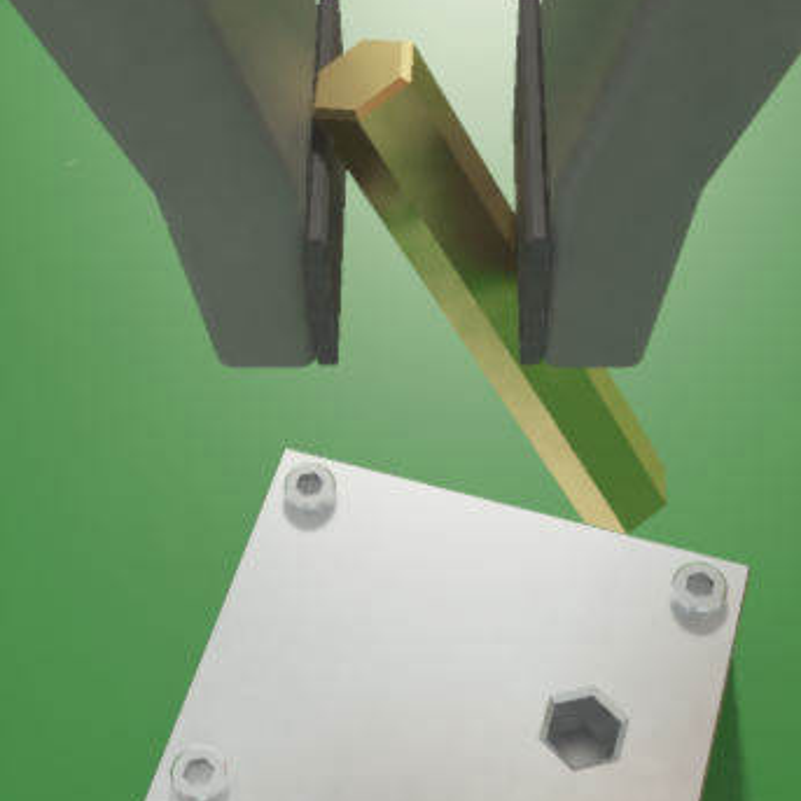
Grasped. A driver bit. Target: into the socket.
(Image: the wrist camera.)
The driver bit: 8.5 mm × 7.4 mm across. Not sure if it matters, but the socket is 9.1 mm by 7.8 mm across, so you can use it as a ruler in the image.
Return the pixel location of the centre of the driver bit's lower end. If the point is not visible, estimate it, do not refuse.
(626, 497)

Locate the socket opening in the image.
(584, 727)

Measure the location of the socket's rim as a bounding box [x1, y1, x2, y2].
[547, 693, 621, 762]

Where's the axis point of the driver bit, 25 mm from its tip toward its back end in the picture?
(515, 321)

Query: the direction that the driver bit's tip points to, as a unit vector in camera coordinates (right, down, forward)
[0.46, 0.59, 0.66]

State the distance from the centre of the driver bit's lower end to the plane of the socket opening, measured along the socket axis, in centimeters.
5.3

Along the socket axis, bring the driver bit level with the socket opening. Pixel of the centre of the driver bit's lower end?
(585, 728)

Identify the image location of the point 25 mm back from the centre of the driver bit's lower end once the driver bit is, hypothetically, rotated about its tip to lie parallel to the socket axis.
(656, 333)

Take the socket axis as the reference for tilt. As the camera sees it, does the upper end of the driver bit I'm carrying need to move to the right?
Yes

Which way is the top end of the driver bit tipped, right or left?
It's tipped left.

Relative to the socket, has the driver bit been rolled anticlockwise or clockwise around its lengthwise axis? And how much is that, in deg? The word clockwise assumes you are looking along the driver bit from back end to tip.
16° anticlockwise

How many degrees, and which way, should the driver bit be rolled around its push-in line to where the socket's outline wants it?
16° clockwise.

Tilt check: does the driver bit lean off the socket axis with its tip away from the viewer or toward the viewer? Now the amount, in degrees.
2° toward

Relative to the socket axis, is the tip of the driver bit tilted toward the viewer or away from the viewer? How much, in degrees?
2° toward
